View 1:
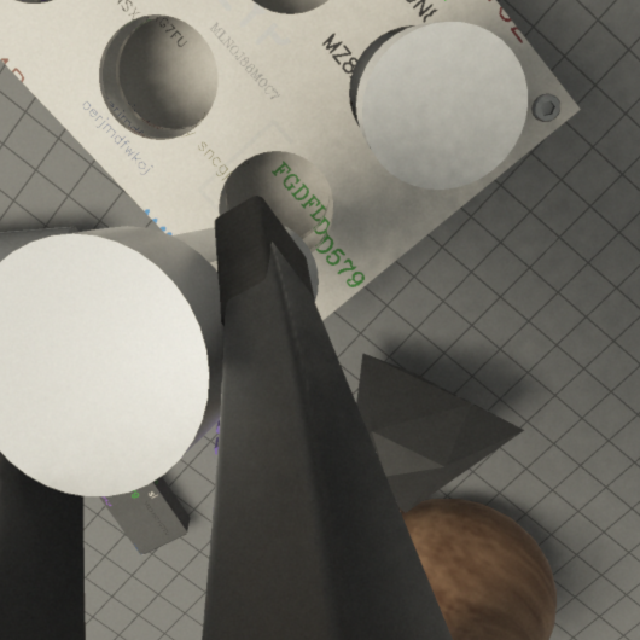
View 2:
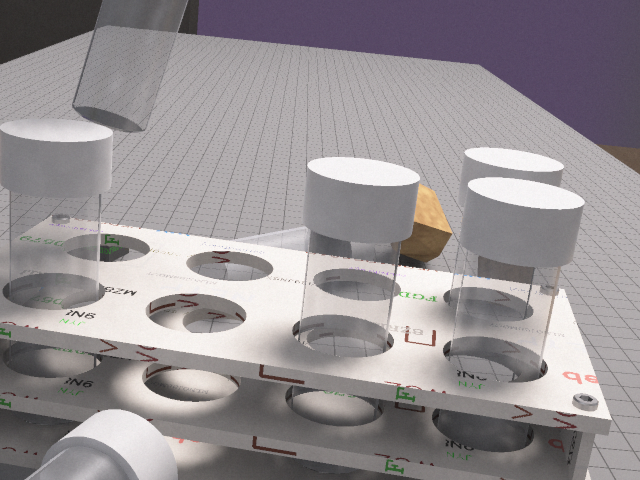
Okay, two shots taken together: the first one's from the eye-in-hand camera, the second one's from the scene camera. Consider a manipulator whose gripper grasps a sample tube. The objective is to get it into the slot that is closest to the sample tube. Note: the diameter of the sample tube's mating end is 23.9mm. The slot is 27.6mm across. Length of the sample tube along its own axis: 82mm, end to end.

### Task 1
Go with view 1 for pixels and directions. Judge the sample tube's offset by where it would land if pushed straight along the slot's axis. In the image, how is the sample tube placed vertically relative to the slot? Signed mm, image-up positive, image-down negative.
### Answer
-6.0 mm
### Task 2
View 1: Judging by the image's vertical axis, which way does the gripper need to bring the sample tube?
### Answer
Up
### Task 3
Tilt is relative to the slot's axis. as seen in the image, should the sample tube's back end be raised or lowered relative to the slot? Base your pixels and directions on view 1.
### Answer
it should be lowered.
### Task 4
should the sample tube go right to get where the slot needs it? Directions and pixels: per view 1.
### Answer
yes
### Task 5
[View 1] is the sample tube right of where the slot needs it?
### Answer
no
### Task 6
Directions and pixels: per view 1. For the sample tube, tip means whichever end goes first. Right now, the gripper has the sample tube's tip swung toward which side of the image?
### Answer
Right
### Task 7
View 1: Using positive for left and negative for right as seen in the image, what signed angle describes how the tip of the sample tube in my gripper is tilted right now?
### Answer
-12°
